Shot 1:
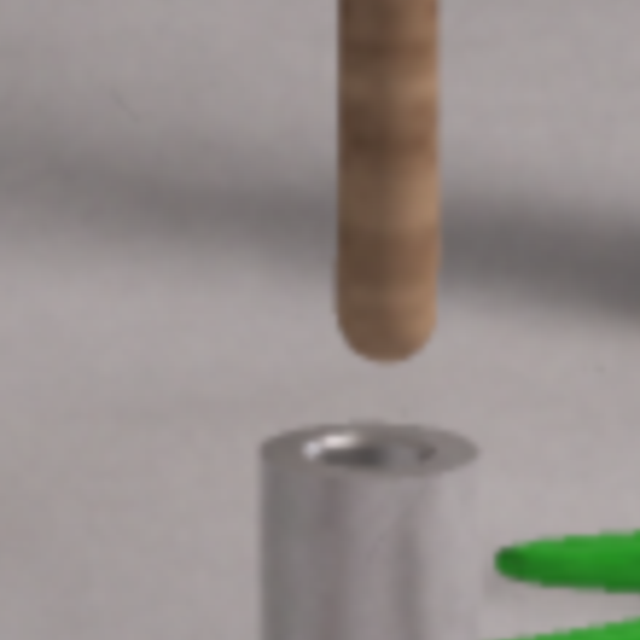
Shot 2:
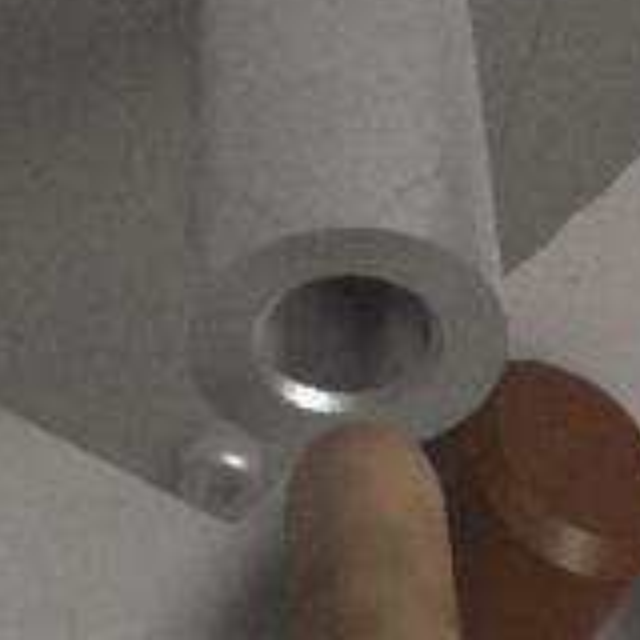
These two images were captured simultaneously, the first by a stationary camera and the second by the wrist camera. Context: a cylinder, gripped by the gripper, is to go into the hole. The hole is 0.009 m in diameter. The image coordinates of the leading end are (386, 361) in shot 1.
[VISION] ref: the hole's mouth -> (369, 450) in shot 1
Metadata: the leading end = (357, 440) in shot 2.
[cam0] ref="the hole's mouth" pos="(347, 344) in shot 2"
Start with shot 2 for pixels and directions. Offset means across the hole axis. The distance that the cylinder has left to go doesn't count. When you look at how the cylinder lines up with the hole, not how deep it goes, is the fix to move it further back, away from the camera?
Yes

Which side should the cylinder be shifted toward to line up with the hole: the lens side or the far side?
the far side

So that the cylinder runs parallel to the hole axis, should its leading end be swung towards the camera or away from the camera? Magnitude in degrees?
1° away
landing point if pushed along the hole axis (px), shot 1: (386, 447)
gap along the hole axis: 6.9 mm
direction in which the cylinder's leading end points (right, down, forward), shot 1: [0.00, 0.98, 0.20]
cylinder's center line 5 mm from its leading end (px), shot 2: (366, 534)
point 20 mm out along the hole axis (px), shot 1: (369, 196)
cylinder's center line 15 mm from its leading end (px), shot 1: (387, 171)
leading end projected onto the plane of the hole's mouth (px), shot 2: (351, 323)
